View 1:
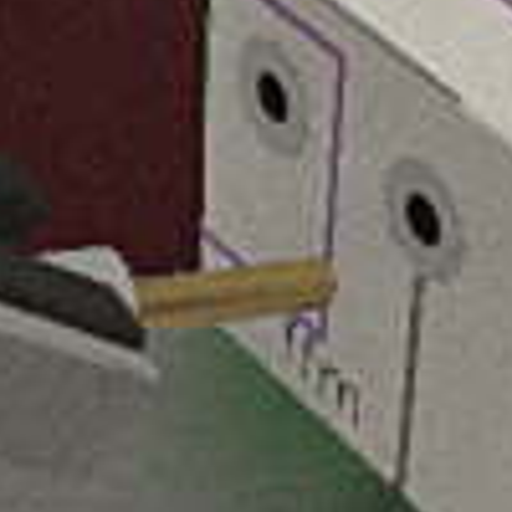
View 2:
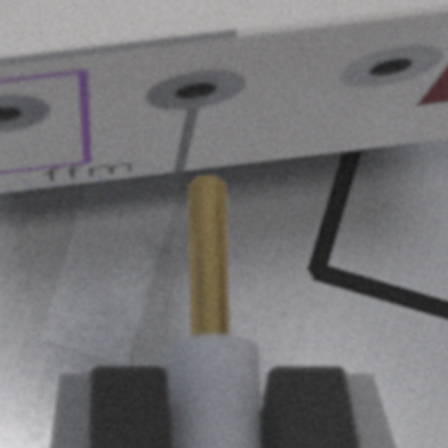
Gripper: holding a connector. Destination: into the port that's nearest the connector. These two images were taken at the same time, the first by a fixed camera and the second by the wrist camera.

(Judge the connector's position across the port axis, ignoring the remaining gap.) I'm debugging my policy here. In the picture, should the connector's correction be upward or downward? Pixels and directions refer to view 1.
Upward

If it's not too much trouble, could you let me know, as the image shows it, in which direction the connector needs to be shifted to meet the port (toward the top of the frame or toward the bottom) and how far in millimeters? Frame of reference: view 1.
Toward the top of the frame, 1.9 mm

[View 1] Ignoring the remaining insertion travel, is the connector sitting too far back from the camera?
Yes.

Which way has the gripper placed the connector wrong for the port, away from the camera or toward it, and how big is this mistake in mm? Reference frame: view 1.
Away from the camera, 1.3 mm.

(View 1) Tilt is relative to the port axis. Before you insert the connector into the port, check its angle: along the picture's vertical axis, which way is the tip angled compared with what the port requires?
Down

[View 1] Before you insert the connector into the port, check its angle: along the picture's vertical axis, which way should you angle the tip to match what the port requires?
Up
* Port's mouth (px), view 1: (423, 220)
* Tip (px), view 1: (327, 282)
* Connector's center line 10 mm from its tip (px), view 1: (207, 298)
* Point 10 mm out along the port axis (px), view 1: (311, 260)
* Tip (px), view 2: (207, 181)
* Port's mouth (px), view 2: (195, 90)
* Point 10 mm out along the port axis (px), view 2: (207, 187)
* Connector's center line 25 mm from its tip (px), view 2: (211, 417)
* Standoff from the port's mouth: 8.7 mm
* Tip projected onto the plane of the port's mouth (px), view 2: (196, 98)
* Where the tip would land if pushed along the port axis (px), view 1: (423, 246)

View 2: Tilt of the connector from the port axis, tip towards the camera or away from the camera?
Away

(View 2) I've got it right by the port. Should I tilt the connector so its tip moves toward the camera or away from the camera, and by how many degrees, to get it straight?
Tip toward the camera, 10°
